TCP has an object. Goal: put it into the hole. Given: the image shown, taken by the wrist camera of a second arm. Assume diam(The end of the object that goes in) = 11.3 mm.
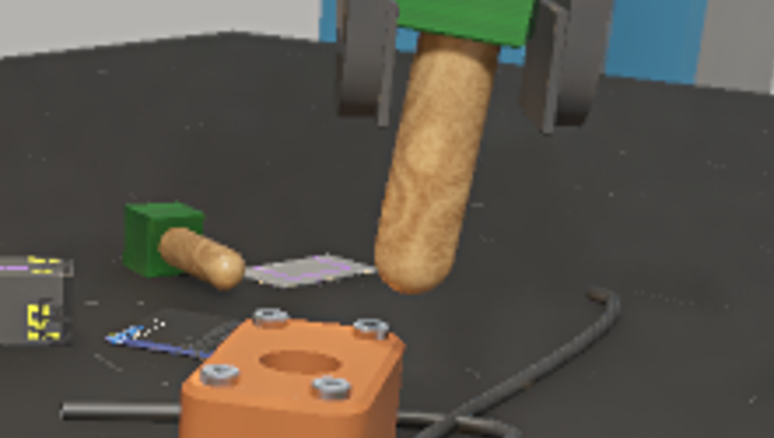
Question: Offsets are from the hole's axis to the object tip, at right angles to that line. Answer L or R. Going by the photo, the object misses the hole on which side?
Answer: R
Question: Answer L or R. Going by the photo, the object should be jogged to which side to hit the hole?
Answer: L
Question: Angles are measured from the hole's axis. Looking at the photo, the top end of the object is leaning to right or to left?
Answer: right
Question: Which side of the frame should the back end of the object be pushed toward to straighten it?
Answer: Left
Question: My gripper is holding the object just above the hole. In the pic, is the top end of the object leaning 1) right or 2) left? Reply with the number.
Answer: 1
